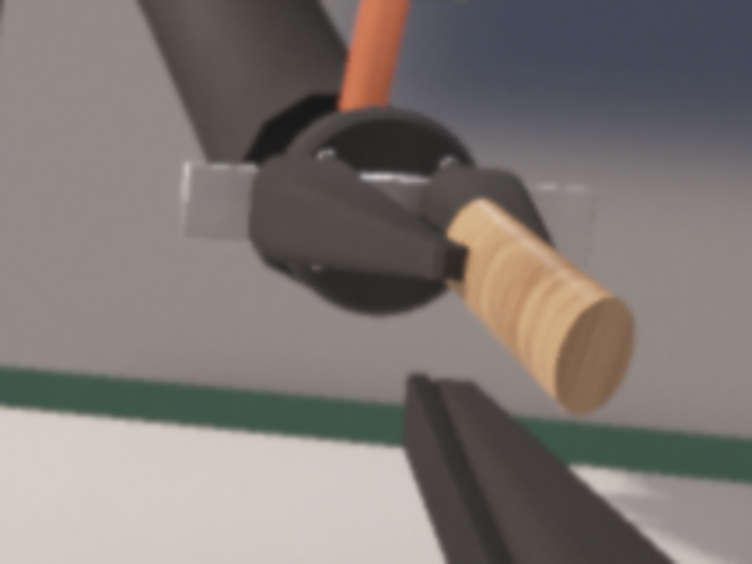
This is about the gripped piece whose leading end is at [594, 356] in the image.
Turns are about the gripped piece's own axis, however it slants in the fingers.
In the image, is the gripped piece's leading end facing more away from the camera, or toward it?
toward
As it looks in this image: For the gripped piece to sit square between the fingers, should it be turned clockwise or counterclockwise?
counterclockwise
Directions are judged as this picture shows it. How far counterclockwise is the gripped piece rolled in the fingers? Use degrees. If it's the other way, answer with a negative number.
-12
